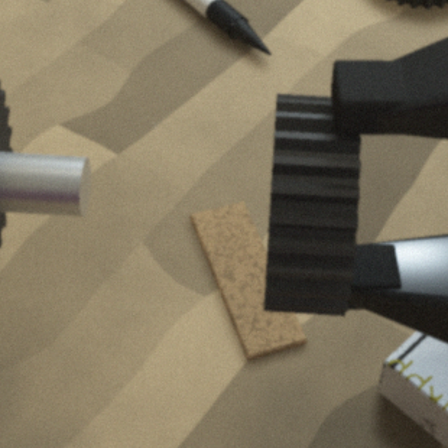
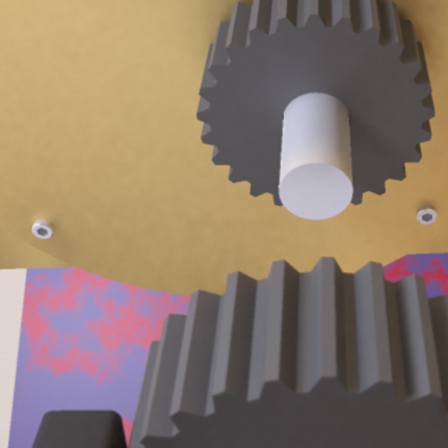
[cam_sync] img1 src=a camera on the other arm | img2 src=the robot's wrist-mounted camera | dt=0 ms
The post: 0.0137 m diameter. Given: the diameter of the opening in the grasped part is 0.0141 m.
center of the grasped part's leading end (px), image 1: (270, 201)
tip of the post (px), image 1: (85, 187)
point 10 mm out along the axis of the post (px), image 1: (129, 189)
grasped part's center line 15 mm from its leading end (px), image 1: (335, 205)
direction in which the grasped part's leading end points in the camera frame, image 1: [-1.00, -0.06, 0.01]
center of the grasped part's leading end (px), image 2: (321, 381)
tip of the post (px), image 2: (315, 192)
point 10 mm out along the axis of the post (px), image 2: (315, 228)
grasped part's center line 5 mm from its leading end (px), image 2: (321, 411)
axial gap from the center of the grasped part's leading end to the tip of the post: 42.2 mm
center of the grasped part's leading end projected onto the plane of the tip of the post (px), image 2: (320, 192)
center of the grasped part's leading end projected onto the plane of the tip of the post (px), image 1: (85, 190)

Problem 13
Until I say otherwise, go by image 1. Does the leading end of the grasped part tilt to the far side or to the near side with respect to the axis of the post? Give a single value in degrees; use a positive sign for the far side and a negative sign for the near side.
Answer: 0

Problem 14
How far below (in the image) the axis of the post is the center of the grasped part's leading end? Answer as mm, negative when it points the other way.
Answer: +0.7

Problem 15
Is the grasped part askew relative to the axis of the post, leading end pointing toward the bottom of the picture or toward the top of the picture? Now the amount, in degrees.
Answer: 0°
